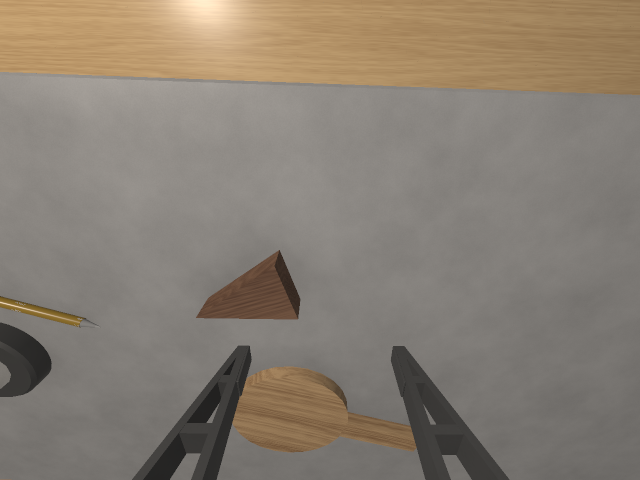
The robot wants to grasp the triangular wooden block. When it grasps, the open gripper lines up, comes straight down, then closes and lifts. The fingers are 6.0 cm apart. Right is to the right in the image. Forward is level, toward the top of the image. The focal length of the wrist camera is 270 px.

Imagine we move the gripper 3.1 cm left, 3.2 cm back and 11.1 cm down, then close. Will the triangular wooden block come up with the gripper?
No

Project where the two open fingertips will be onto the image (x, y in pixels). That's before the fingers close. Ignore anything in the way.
[249, 275] and [320, 275]

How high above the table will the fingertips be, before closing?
1.4 cm

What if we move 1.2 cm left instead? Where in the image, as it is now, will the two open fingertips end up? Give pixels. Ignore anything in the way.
[221, 352] and [362, 353]

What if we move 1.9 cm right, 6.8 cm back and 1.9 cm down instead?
[302, 411] and [402, 411]

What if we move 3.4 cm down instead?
[265, 302] and [376, 303]

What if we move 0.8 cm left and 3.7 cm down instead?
[252, 298] and [361, 299]

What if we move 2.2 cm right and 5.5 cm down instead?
[307, 281] and [405, 281]

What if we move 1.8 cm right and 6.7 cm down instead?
[302, 270] and [394, 271]

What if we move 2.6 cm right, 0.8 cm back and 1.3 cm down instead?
[313, 344] and [438, 344]

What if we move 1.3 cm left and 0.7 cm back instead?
[223, 364] and [360, 364]
